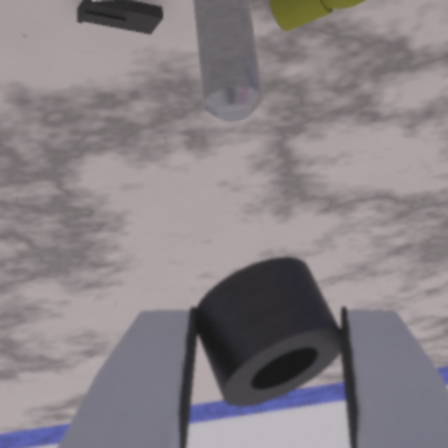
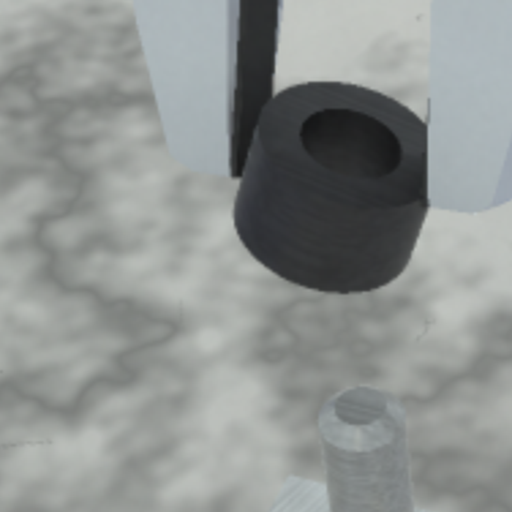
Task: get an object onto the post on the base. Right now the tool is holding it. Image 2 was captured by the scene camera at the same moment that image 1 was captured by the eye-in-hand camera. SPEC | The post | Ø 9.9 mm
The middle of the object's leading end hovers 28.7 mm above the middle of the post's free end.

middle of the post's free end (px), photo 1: (234, 113)
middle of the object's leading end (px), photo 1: (251, 294)
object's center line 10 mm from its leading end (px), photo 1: (279, 356)
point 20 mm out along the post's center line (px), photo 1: (248, 231)
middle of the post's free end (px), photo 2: (360, 406)
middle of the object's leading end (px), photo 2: (323, 229)
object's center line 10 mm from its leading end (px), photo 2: (347, 156)
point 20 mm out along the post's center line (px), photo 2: (345, 277)
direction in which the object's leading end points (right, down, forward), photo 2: [-0.30, 0.72, 0.63]
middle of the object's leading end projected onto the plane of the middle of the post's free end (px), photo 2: (346, 419)
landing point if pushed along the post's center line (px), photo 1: (231, 120)
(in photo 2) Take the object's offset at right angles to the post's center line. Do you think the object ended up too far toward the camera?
Yes
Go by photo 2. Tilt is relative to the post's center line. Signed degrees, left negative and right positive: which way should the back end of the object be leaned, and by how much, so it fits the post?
-19°
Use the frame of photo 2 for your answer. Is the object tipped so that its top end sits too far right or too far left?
right
